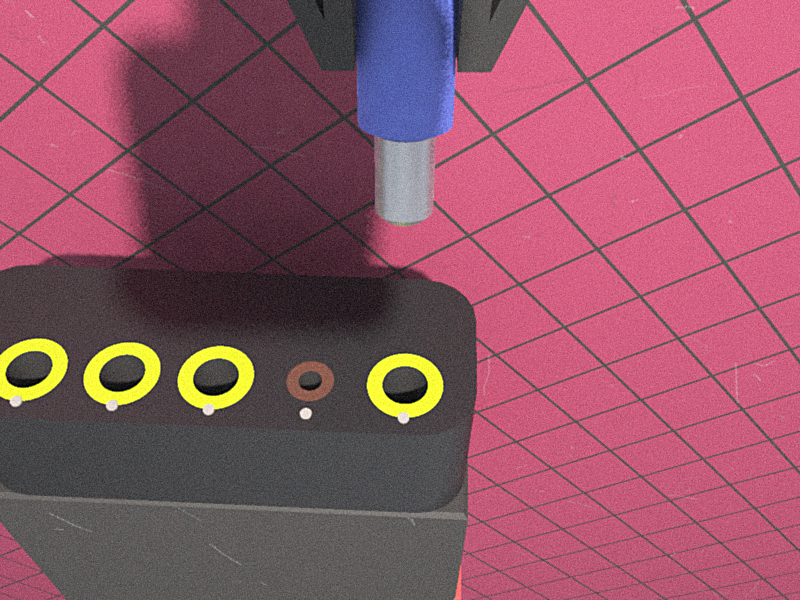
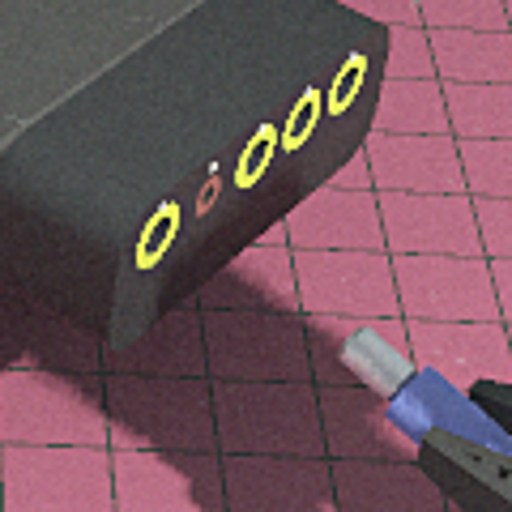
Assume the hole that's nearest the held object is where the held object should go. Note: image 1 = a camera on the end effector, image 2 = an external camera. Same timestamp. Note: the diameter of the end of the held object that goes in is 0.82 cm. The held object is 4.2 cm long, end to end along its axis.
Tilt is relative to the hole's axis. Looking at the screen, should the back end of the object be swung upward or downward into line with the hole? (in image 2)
upward
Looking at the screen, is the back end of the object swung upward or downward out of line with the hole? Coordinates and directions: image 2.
downward
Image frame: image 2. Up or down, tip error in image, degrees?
Up 13°
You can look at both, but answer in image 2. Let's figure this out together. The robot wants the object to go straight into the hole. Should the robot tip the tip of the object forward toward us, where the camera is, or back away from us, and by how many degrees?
Back away from us, 13 degrees.
